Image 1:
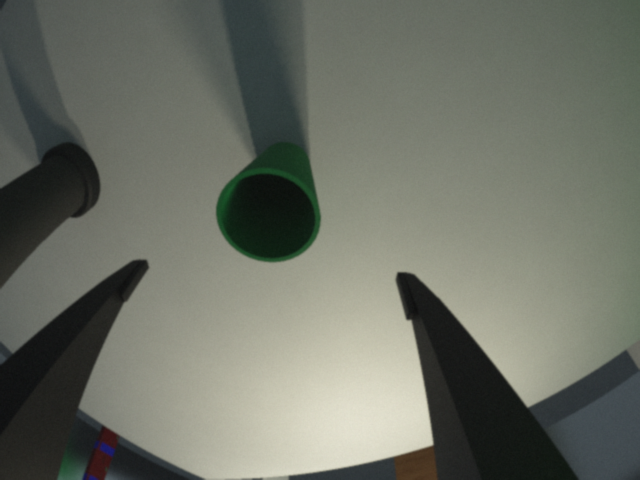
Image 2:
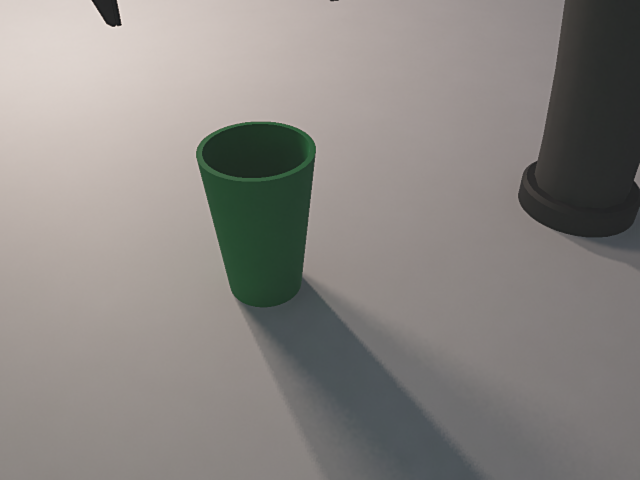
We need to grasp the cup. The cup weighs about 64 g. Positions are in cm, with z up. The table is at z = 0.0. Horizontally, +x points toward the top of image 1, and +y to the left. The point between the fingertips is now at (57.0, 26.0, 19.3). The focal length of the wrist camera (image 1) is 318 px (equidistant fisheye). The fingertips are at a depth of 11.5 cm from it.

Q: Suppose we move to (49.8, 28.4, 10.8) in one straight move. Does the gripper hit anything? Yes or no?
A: No

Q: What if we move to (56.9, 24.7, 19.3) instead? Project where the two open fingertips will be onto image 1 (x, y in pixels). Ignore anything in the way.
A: (177, 264) and (429, 275)

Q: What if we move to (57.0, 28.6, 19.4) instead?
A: (100, 261) and (325, 276)

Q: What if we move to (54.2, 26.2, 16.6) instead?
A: (183, 276) and (374, 286)

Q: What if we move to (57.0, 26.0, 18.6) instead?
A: (155, 253) and (392, 264)
